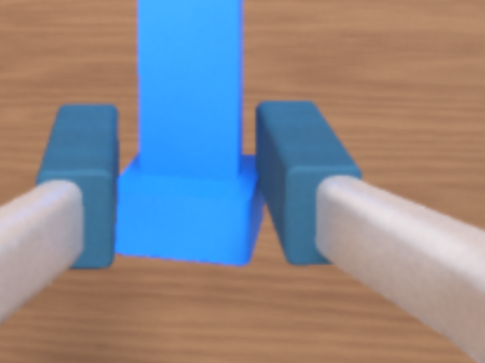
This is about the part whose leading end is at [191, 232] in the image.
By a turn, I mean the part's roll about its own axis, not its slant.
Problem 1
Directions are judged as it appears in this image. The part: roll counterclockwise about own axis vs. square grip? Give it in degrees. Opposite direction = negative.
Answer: -14
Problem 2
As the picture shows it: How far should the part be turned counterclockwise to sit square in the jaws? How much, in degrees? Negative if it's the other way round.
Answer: 14
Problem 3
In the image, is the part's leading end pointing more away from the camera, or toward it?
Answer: Away
